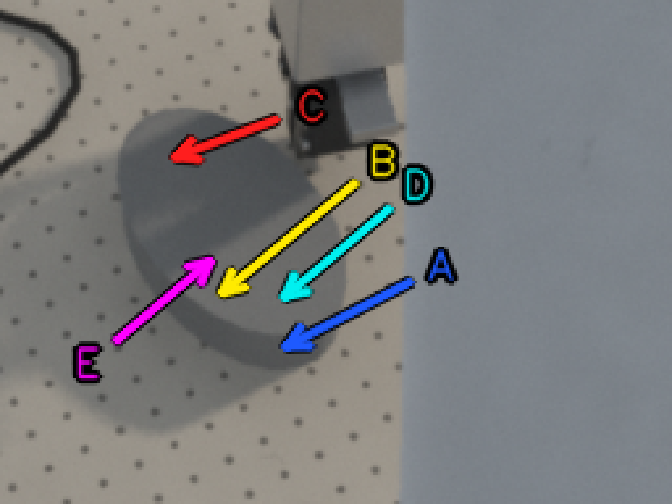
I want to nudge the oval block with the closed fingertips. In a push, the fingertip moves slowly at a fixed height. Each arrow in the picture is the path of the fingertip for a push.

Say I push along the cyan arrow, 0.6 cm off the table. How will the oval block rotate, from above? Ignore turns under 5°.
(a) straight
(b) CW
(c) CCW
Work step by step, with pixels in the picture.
The push goes from (389, 209) to (284, 296).
In the picture, it goes mostly left.
The center of mass is at (229, 236). Projected to the push's height, it's at (229, 247).
The push's line passes below the center of mass.
Pushing left, below the center of mass, turns it clockwise.
Answer: b
